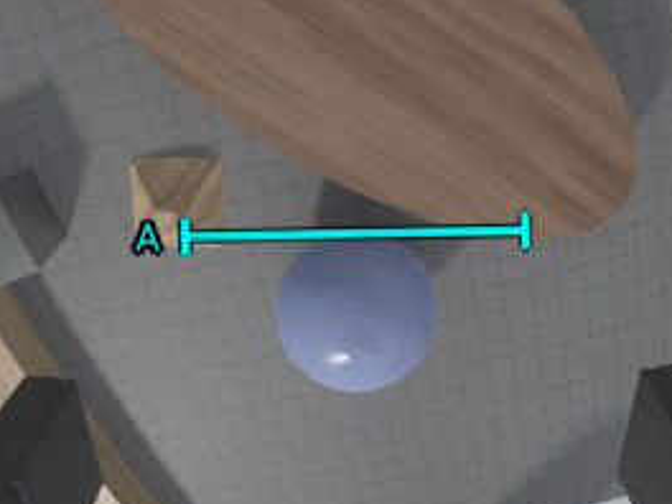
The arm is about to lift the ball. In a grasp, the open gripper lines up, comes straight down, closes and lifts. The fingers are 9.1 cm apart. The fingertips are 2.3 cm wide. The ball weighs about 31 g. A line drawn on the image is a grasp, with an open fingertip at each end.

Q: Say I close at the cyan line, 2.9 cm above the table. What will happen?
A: A finger catches its edge, and pushes it aside.
